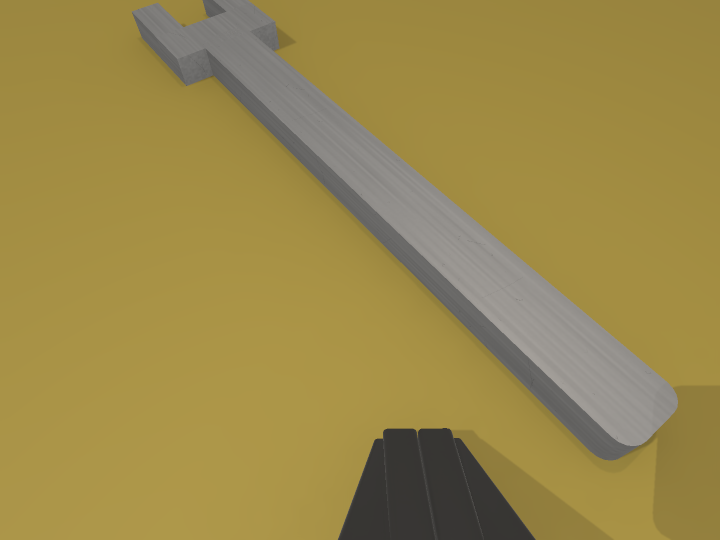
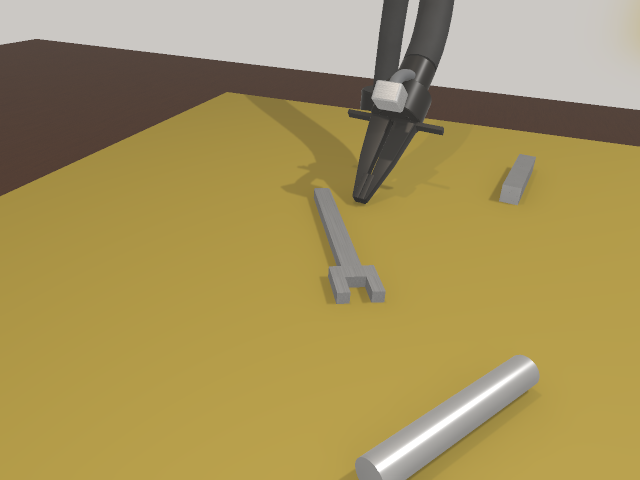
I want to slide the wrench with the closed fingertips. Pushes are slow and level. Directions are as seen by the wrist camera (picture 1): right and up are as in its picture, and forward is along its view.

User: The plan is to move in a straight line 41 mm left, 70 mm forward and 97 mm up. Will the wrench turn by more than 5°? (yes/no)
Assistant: no

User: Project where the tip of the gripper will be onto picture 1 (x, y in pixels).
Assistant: [277, 102]
